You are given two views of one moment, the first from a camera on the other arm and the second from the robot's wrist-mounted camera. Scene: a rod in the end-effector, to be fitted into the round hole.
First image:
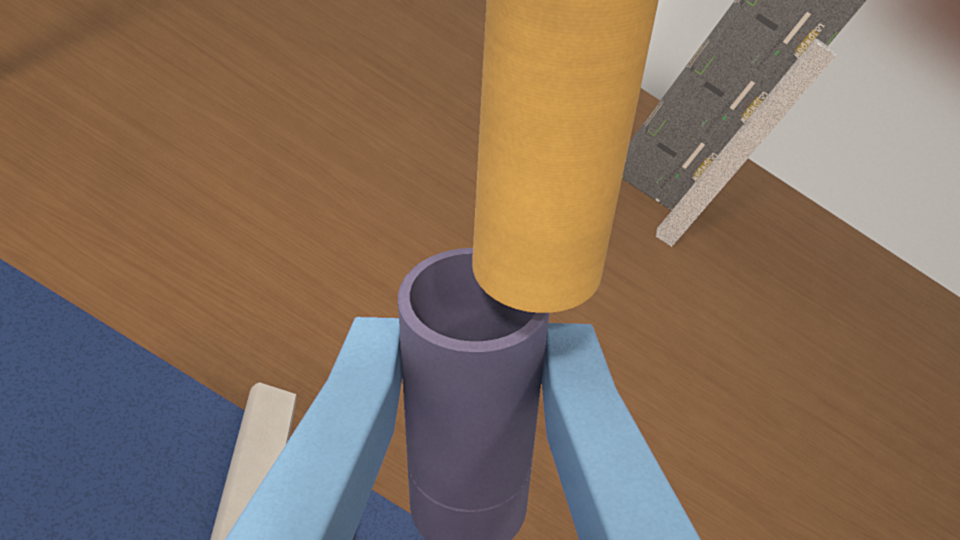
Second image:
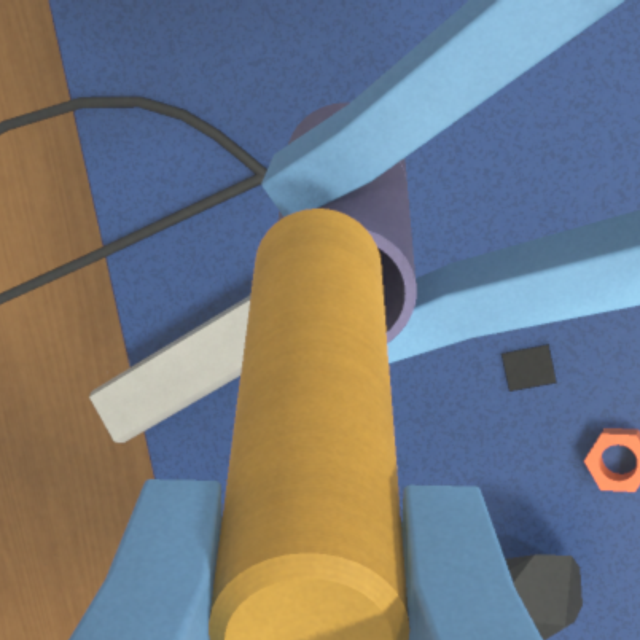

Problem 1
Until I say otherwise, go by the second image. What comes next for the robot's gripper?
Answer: Tilt the rod's tail end 2° away from the viewer, pivoting on its leading end. Move the rod 5.0 mm to the right and 10.1 mm away from the viewer. Then guide it straight in.
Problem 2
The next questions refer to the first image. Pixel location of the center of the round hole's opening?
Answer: (474, 294)
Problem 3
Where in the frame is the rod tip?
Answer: (535, 274)
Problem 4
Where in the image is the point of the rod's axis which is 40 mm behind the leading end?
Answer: (561, 77)
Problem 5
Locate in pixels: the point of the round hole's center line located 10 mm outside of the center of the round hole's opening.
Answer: (475, 254)
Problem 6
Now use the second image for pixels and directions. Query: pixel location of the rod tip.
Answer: (318, 263)
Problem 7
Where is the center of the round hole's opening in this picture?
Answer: (342, 294)
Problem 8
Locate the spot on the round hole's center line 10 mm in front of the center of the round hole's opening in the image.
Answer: (342, 319)
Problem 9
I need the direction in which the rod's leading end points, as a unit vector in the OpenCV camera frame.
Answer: [0.00, -0.52, 0.85]
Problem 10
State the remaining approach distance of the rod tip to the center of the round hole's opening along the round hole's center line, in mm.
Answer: 6.9 mm
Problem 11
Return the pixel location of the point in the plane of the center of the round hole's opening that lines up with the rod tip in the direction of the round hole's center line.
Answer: (319, 247)
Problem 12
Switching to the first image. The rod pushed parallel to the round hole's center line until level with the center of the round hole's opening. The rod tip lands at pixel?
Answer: (533, 301)
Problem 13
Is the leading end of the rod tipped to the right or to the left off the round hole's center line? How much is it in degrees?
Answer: Left, 1°
